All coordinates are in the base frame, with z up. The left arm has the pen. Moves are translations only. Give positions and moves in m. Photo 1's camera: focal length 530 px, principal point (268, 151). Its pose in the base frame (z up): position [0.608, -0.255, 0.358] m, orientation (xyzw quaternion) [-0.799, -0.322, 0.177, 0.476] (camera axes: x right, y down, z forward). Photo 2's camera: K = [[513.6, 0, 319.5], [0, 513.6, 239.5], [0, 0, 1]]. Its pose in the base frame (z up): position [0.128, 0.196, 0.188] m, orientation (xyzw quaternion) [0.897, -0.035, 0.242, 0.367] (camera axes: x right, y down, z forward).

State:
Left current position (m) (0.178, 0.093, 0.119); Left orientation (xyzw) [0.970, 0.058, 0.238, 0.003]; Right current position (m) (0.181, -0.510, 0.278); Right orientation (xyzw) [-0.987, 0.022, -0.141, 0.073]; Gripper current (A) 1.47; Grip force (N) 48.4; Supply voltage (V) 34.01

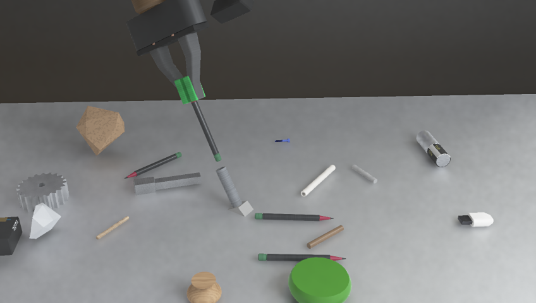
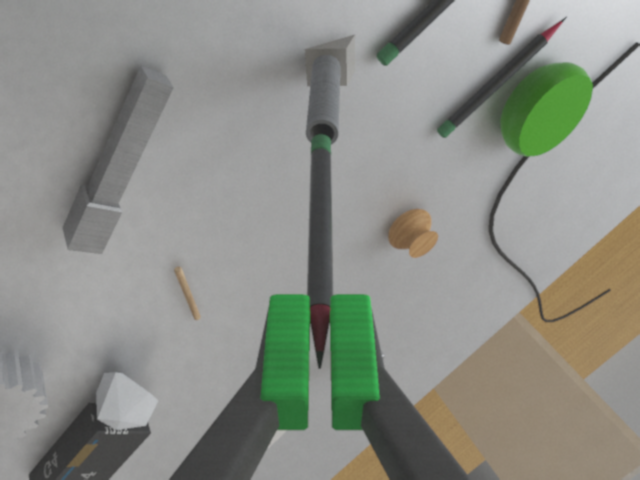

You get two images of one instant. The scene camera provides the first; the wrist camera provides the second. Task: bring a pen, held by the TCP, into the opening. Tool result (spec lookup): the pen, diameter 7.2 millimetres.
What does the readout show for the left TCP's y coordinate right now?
0.093 m
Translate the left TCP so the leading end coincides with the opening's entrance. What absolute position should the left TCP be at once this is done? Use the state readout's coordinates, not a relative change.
(0.183, 0.091, 0.111)
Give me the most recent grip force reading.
48.4 N
